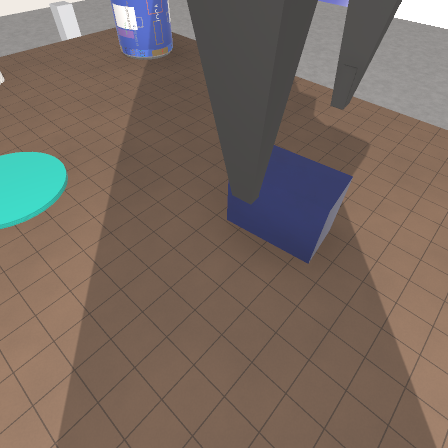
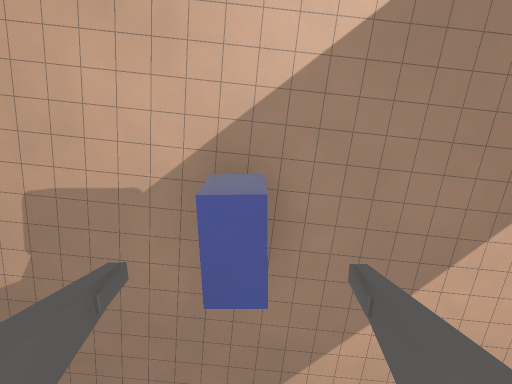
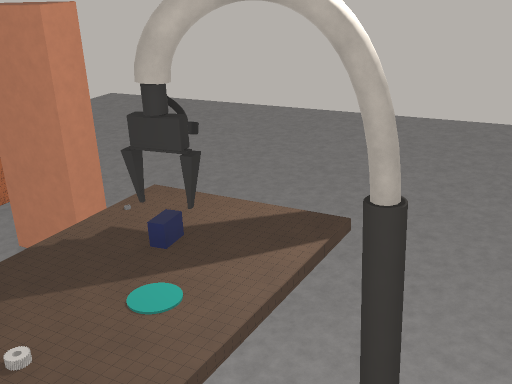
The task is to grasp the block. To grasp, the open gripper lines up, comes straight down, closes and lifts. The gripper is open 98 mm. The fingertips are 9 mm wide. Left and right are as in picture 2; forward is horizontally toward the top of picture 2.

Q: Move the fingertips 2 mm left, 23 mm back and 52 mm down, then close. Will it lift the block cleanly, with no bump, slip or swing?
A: Yes.

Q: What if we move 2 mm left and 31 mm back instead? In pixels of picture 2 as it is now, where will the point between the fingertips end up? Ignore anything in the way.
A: (234, 329)

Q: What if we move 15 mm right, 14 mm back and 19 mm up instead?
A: (273, 329)

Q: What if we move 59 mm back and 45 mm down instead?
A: (244, 316)

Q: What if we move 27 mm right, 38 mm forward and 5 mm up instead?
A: (303, 191)
